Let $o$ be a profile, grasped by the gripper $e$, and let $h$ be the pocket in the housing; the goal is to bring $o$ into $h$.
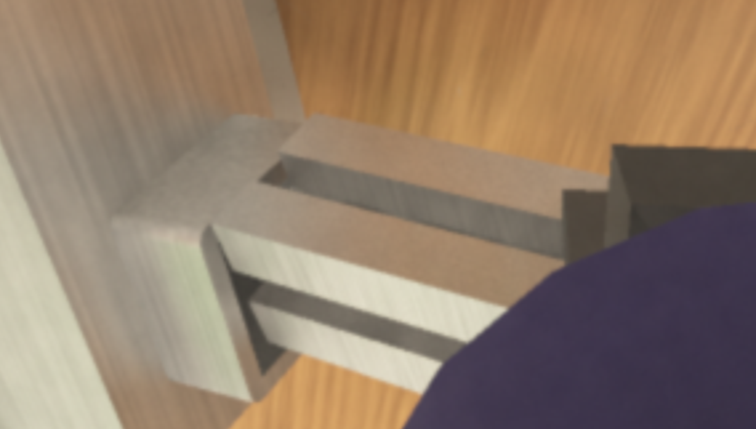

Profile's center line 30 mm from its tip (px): (505, 287)
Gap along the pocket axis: 2 mm
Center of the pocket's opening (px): (289, 262)
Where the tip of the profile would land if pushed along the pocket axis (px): (278, 225)
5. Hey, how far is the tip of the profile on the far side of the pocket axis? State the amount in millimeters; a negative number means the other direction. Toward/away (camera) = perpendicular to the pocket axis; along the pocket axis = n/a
-4
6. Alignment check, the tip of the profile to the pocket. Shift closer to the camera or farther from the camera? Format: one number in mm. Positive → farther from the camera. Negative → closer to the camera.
4
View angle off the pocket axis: 55°
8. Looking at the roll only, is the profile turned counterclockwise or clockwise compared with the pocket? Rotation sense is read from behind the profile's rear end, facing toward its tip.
Counterclockwise
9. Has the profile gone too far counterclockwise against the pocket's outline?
Yes
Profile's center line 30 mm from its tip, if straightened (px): (513, 269)
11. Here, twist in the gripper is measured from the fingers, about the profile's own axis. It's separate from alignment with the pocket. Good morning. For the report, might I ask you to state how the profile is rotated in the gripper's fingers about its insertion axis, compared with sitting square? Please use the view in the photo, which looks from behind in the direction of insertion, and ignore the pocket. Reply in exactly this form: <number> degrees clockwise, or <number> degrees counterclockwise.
25 degrees counterclockwise
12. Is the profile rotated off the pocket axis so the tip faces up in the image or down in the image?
Up
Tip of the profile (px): (290, 227)
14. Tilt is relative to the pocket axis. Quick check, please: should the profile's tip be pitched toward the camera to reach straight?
Yes
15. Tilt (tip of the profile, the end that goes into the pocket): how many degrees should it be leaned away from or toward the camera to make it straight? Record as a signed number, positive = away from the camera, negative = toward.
-2°
